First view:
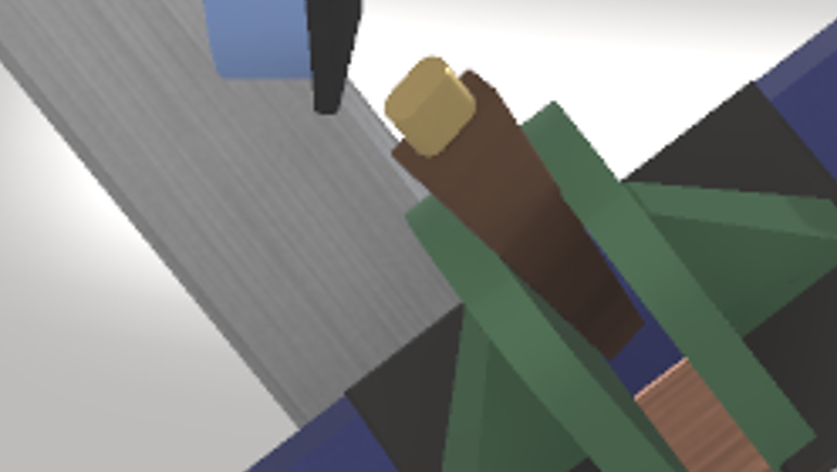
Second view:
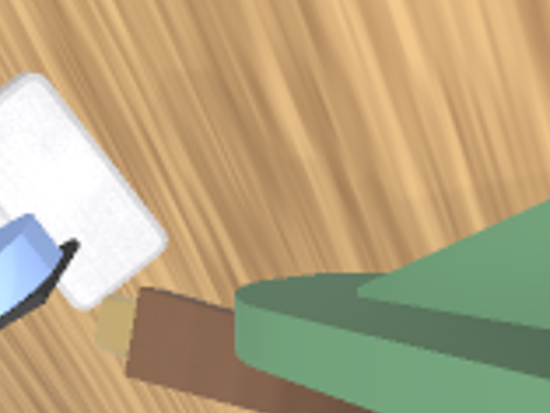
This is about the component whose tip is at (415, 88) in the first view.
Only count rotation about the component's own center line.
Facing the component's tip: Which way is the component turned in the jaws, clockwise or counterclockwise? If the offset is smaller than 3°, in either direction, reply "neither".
Counterclockwise

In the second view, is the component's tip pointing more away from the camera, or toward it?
Away
